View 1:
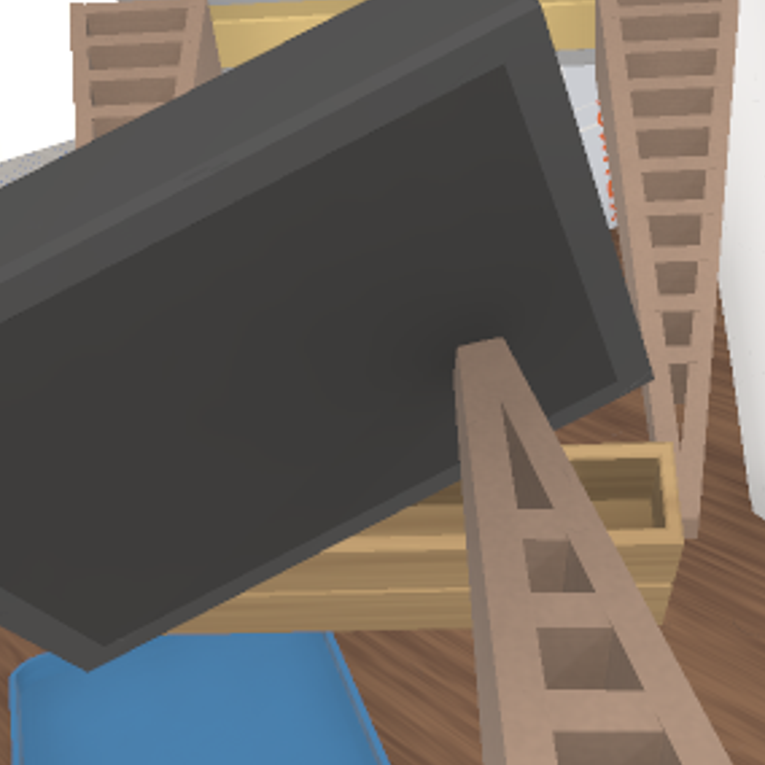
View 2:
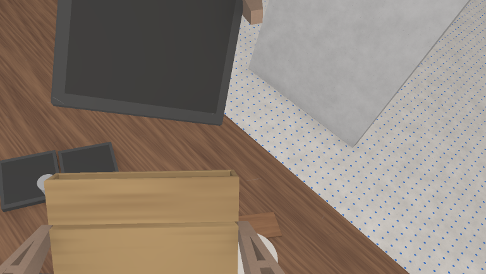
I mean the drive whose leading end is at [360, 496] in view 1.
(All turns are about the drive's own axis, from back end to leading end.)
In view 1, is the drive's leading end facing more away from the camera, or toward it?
Away
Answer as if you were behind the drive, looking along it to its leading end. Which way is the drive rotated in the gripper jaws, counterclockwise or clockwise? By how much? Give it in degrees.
23° counterclockwise
